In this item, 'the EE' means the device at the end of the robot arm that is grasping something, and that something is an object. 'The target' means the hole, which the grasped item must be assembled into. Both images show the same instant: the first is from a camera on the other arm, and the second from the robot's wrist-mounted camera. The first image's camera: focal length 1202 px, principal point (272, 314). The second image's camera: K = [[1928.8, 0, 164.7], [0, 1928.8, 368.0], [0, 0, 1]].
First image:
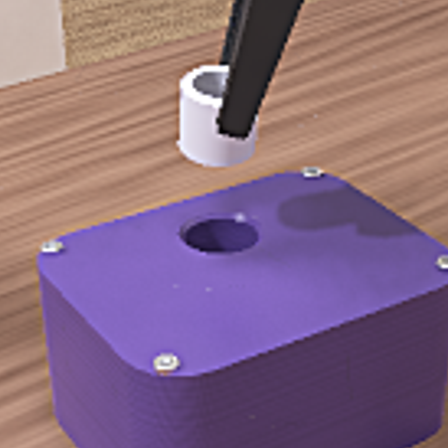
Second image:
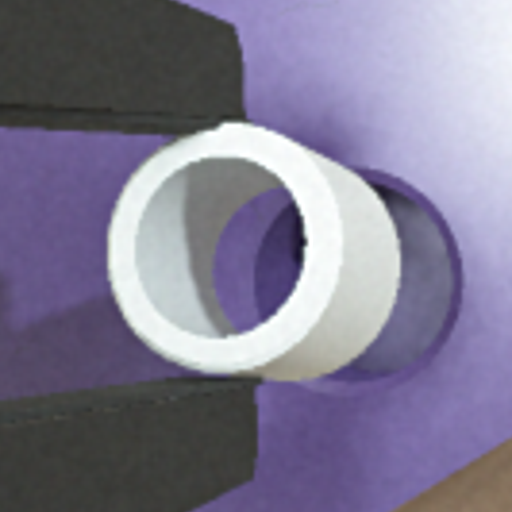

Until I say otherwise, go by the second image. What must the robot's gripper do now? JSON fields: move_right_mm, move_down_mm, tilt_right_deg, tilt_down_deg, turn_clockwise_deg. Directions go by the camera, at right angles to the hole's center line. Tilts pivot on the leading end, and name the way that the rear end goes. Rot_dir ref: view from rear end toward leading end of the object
{"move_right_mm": -0.5, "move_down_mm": 1.5, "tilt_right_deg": 4, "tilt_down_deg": 6, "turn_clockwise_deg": 0}
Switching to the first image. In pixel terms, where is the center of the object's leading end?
(217, 145)
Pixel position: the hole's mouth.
(221, 232)
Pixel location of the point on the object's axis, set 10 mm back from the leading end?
(219, 103)
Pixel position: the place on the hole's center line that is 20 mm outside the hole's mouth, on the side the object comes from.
(220, 149)
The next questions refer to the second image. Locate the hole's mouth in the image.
(348, 282)
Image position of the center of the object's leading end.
(290, 268)
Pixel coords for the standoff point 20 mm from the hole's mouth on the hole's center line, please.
(289, 289)
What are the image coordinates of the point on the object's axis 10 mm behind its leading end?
(243, 253)
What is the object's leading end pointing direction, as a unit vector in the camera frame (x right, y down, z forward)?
[0.37, 0.05, 0.93]
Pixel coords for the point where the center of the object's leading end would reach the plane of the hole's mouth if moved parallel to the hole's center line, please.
(354, 263)
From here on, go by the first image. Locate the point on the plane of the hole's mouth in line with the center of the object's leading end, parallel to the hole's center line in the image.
(218, 235)
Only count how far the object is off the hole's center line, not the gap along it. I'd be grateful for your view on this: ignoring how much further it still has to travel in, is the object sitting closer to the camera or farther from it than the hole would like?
closer
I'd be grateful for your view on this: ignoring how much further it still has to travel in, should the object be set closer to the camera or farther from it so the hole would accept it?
farther
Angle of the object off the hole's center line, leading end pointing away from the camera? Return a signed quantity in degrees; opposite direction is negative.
+7
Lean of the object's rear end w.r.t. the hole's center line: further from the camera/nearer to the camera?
nearer
